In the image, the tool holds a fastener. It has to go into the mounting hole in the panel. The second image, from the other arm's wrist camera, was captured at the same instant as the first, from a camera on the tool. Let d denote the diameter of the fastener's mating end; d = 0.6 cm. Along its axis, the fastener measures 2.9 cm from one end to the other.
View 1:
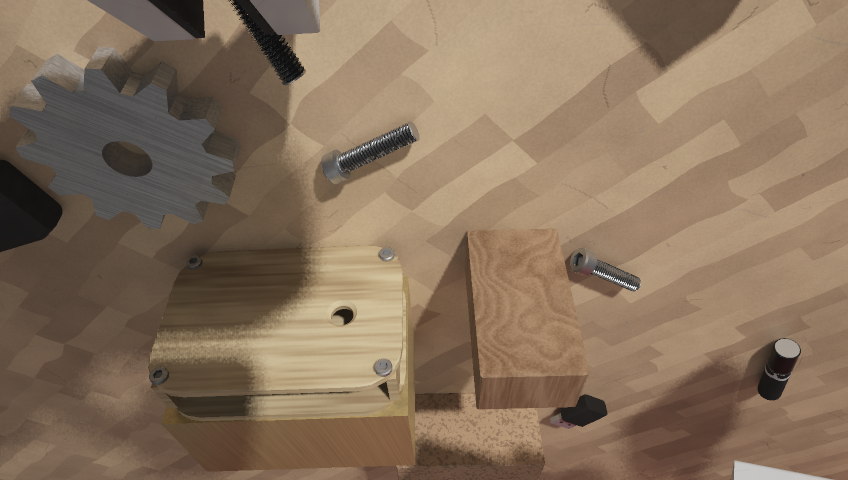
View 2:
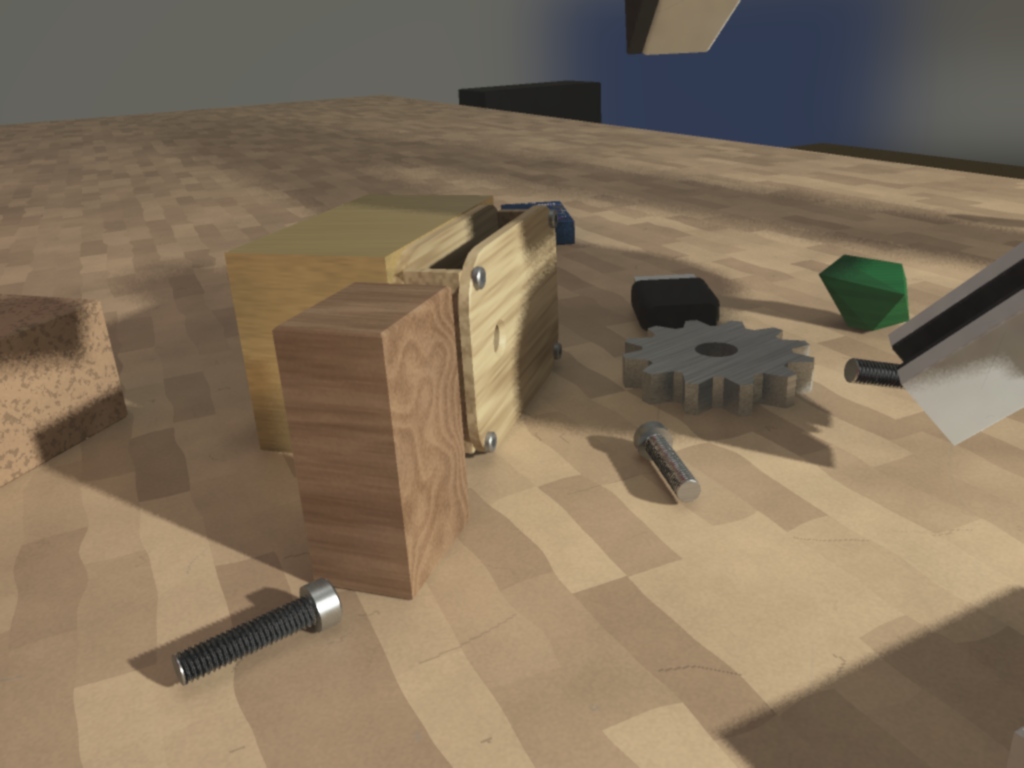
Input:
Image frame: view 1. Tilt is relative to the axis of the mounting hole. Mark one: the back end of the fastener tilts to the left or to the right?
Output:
left

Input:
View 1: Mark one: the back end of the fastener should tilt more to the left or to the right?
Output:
right

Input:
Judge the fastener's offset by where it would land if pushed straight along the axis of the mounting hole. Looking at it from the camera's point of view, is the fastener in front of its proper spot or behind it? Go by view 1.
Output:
behind

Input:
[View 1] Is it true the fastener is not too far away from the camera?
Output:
No

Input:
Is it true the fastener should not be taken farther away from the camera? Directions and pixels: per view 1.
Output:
Yes

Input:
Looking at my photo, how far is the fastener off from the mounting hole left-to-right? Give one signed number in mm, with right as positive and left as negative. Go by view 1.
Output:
+3.5 mm

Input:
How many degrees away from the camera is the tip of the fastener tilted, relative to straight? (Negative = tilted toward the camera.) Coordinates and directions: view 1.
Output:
-20°

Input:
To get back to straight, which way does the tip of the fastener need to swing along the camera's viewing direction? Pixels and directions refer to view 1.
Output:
Away from the camera
